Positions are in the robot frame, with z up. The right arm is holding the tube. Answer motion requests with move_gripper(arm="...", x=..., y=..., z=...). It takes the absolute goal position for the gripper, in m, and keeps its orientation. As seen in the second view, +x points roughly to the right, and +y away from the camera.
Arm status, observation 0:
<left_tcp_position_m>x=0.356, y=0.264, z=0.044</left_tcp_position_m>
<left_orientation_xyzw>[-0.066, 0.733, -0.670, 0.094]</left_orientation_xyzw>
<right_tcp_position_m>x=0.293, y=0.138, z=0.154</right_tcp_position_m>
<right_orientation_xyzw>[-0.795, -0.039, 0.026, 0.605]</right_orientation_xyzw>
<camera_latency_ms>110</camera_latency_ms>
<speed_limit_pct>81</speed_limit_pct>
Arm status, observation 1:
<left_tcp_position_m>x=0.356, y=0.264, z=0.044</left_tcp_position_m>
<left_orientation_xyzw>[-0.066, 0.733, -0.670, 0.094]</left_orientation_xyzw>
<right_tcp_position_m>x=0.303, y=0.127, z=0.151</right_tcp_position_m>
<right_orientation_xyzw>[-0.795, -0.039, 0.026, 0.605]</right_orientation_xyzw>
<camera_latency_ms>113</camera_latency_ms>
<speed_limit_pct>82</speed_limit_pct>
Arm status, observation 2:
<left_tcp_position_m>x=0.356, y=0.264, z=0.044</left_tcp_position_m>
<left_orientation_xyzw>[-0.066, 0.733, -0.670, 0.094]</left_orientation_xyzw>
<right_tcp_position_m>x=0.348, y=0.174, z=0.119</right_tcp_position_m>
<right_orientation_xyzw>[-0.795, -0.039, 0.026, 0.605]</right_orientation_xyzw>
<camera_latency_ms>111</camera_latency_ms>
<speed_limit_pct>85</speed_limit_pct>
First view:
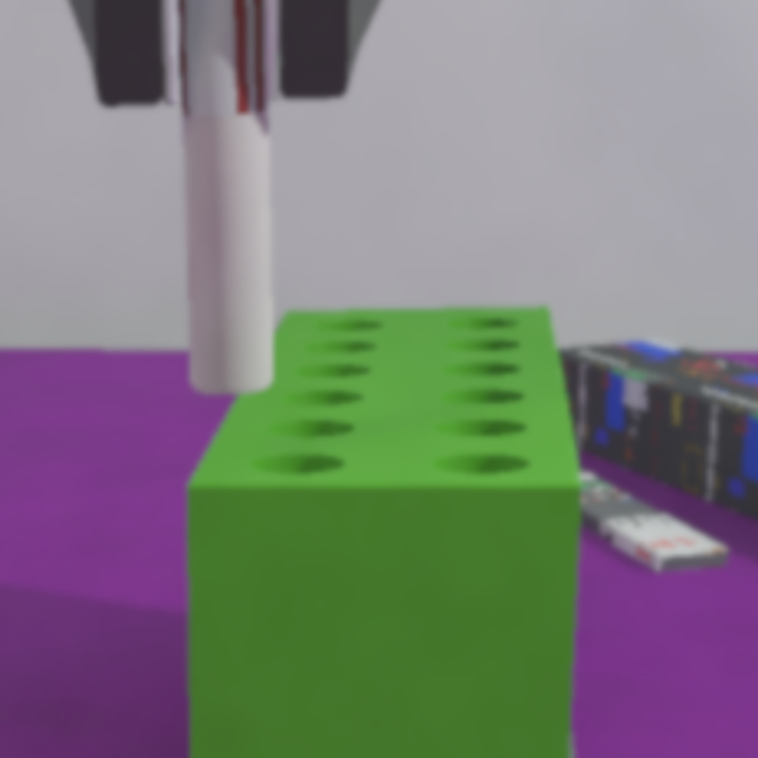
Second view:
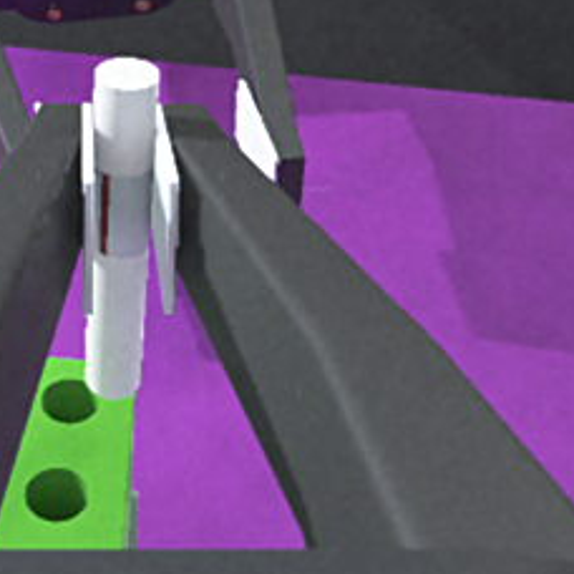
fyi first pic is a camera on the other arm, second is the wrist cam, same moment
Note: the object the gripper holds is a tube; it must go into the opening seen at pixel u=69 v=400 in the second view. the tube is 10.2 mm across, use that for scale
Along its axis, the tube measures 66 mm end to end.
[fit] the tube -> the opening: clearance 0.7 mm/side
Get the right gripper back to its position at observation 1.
move_gripper(arm="right", x=0.303, y=0.127, z=0.151)
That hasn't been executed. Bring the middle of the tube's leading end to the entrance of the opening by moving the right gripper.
move_gripper(arm="right", x=0.340, y=0.177, z=0.110)
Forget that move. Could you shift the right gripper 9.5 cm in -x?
move_gripper(arm="right", x=0.253, y=0.174, z=0.119)
